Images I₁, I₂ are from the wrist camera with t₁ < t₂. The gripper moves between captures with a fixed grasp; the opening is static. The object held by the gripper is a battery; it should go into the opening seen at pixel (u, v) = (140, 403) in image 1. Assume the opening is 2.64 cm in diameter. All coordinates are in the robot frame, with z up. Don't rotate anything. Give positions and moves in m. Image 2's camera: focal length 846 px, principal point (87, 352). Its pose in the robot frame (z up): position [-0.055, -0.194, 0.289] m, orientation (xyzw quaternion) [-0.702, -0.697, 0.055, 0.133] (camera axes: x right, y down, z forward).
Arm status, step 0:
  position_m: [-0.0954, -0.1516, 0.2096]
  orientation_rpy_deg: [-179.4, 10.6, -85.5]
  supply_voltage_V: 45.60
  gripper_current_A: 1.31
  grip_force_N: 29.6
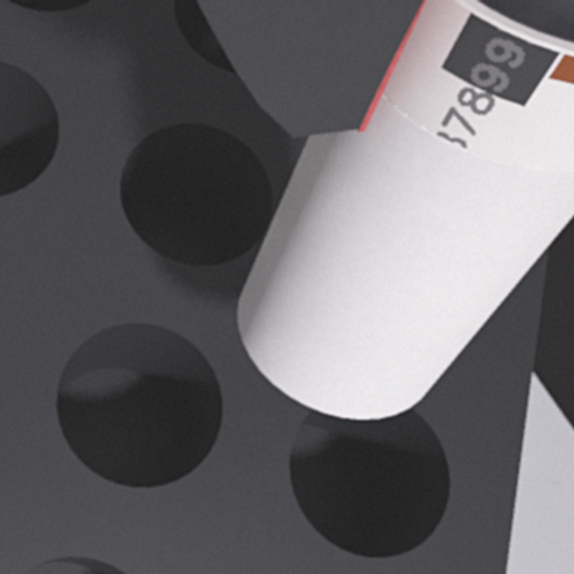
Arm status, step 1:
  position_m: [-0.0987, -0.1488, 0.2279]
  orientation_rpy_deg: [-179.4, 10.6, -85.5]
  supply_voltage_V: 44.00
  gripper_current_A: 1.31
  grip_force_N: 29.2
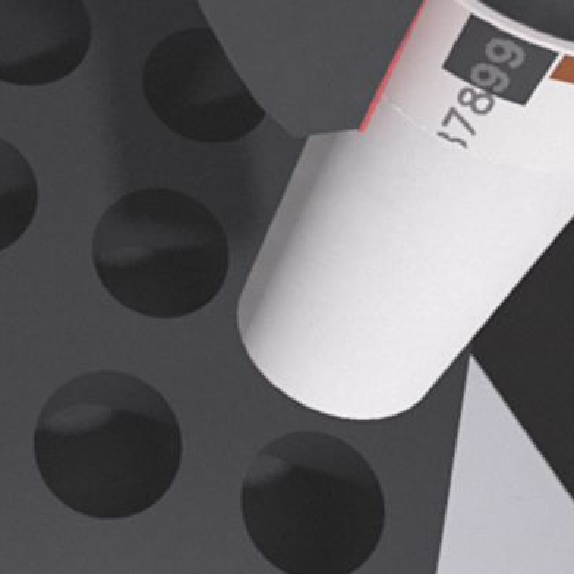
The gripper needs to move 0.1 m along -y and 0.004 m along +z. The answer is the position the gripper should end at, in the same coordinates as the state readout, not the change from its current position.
[-0.0987, -0.2488, 0.2319]

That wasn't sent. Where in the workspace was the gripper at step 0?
[-0.0954, -0.1516, 0.2096]
